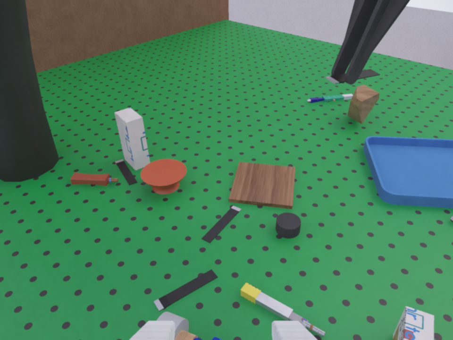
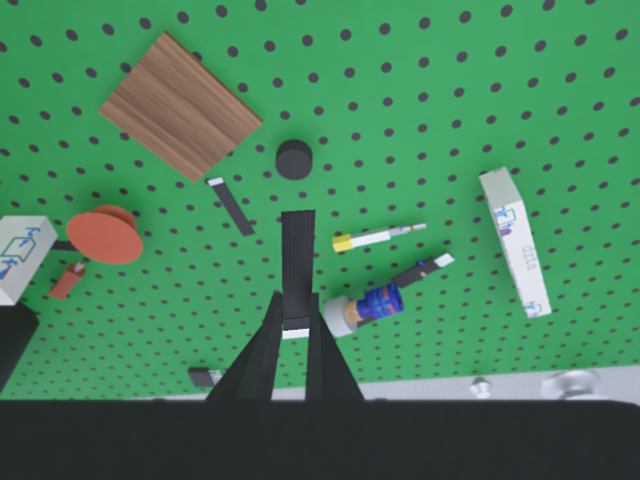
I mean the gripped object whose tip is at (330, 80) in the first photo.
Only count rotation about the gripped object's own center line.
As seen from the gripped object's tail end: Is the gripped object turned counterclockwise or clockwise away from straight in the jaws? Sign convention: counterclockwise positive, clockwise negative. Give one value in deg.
+9
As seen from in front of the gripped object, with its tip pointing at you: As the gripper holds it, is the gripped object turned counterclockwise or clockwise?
Clockwise
